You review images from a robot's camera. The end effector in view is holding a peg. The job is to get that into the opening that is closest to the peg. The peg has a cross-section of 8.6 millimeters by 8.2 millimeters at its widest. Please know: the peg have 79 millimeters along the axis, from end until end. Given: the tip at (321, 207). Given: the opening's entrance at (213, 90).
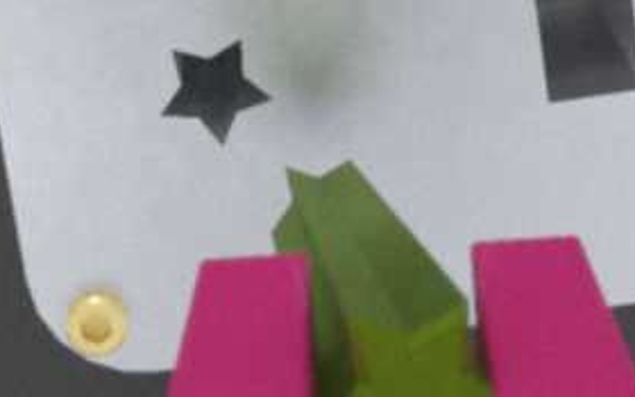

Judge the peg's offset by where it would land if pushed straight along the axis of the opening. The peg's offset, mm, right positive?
8.7 mm

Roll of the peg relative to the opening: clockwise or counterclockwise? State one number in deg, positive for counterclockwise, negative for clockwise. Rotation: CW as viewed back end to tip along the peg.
-3

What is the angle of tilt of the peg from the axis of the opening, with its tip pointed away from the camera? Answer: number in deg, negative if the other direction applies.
17

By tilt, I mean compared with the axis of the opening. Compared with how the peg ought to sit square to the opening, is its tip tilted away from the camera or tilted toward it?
Away from the camera

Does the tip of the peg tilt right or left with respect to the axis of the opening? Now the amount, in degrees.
Left, 1°

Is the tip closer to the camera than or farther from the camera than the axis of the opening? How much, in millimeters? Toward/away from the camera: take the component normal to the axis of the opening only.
Farther, 5.9 mm

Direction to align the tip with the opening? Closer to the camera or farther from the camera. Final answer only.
Closer
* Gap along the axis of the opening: 12.1 mm
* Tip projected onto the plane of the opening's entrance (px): (316, 152)
